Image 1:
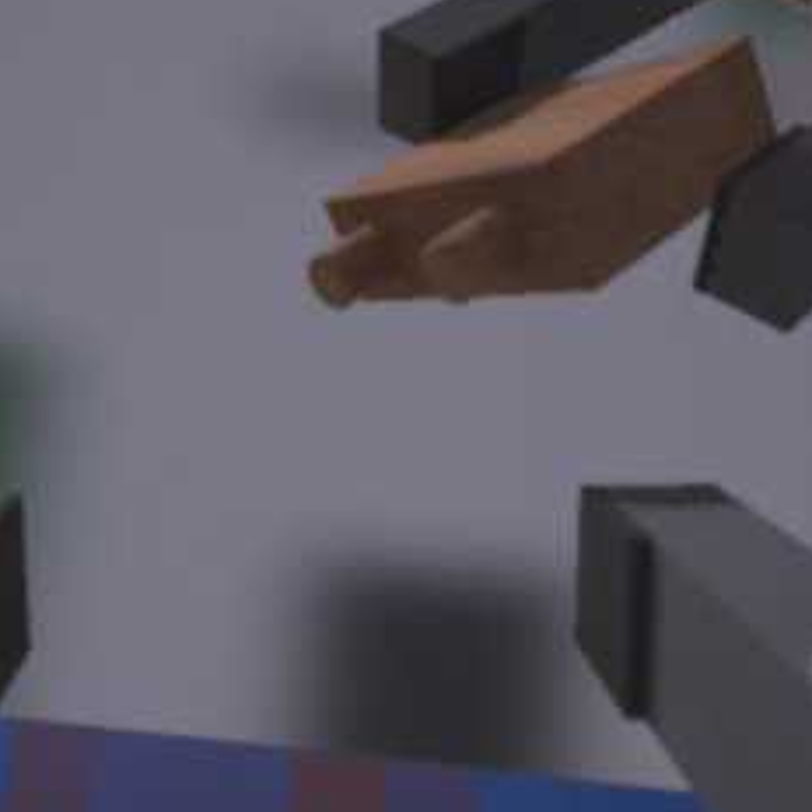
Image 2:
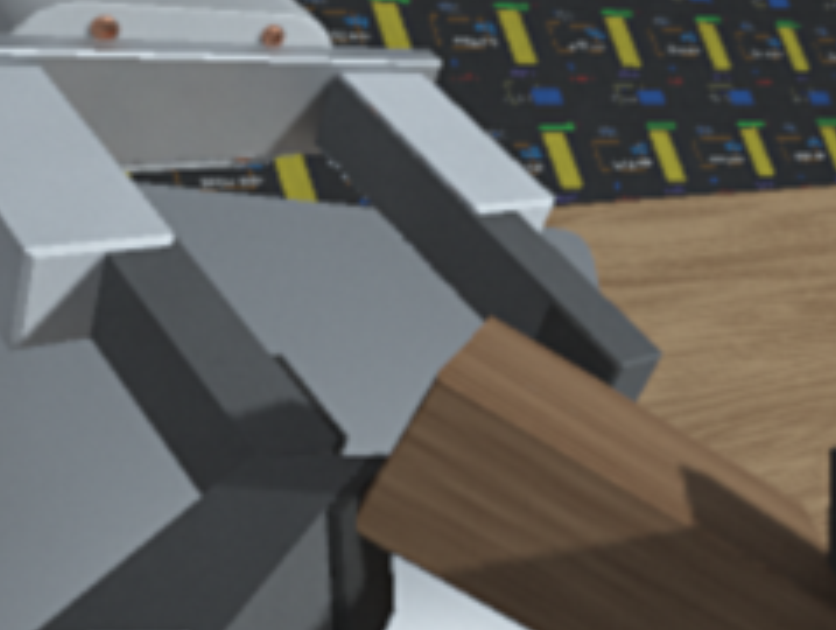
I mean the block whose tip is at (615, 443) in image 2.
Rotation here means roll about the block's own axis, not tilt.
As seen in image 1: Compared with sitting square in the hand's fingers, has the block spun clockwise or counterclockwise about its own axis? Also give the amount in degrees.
Counterclockwise, 32°
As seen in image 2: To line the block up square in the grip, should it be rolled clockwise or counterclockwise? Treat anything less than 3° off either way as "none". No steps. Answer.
Counterclockwise
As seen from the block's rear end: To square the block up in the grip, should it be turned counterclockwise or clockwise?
Counterclockwise
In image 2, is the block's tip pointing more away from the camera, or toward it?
Away
